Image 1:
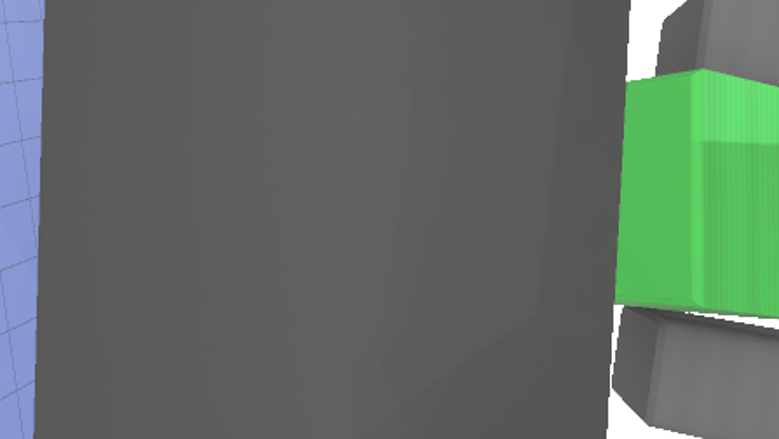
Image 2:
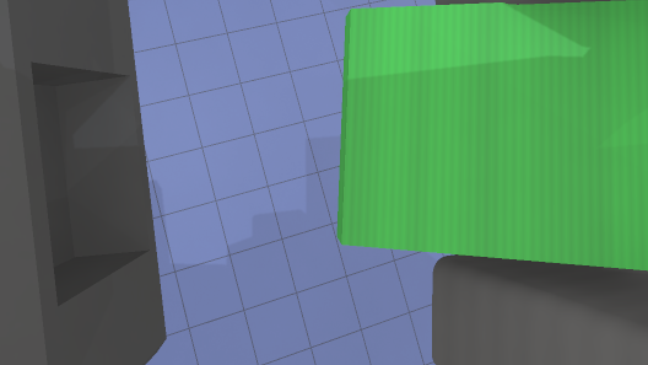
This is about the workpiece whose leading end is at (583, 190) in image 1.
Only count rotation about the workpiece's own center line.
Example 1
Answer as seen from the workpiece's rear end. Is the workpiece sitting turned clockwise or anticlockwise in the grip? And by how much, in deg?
Clockwise, 8°

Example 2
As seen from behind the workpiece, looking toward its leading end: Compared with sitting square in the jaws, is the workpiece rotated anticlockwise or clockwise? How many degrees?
Clockwise, 8°

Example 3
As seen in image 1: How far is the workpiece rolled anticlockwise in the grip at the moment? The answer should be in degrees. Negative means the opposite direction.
8
